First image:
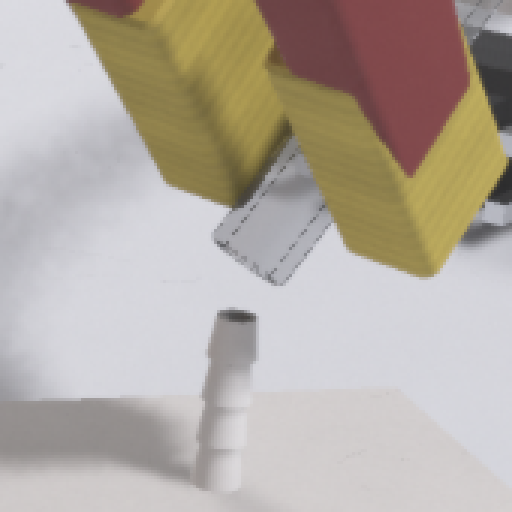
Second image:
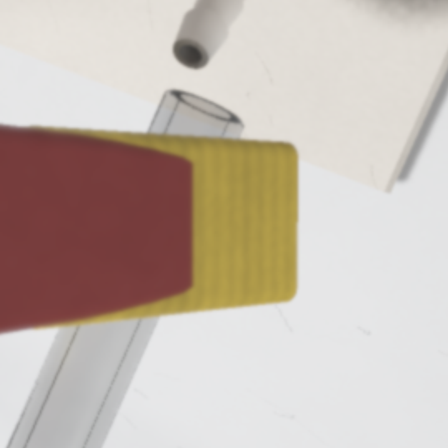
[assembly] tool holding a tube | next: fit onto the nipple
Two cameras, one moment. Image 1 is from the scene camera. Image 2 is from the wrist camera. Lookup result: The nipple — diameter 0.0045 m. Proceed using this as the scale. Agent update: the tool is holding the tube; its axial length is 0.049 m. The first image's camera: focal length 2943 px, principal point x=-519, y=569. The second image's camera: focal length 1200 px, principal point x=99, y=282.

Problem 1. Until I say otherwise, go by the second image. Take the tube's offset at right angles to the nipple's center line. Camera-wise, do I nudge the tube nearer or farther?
nearer
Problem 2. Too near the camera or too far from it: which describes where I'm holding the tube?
Too far from it.
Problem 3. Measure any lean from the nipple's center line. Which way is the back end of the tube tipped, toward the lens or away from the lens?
Away from the lens
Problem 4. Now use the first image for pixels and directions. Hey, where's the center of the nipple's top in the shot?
x=237, y=316
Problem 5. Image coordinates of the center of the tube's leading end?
x=245, y=262
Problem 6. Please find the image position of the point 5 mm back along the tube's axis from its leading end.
x=281, y=216
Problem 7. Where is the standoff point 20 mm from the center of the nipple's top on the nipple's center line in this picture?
x=266, y=93
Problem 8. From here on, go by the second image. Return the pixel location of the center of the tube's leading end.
x=205, y=106
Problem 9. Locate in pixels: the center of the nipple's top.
x=190, y=54
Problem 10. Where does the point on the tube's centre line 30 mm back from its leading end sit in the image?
x=67, y=416
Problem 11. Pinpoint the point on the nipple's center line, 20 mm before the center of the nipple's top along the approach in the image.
x=99, y=215
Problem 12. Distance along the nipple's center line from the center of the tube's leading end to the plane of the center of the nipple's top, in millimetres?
3.8 mm
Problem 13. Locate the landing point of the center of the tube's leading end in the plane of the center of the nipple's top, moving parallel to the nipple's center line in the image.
x=220, y=78
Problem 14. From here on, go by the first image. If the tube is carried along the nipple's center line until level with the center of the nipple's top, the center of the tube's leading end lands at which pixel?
x=240, y=303
